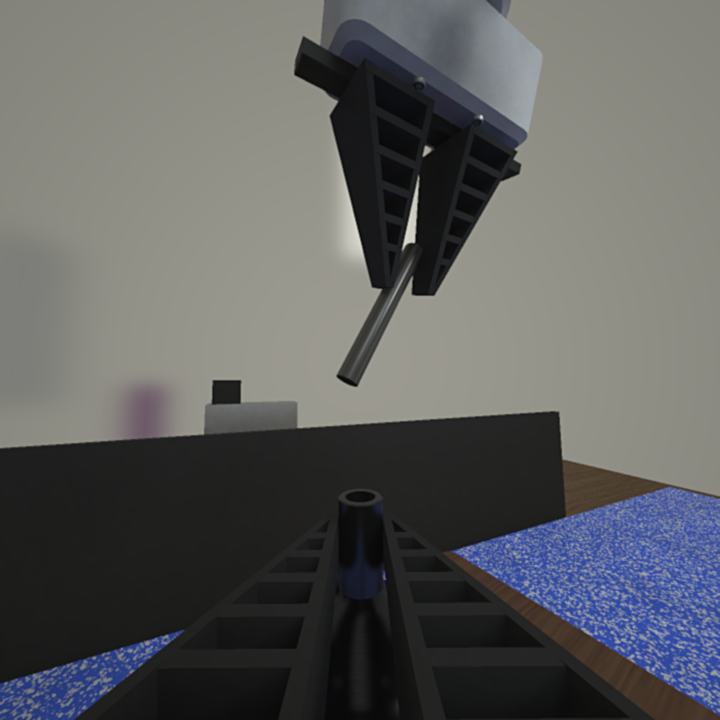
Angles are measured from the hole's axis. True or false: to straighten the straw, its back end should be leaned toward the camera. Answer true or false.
true

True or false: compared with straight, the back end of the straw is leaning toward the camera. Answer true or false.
false

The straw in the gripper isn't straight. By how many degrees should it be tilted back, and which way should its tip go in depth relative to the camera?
15°, tip away from the camera

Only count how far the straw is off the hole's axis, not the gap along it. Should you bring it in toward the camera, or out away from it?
In toward the camera

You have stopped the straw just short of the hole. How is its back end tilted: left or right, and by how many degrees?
Right, 26°

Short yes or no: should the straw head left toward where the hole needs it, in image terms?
No
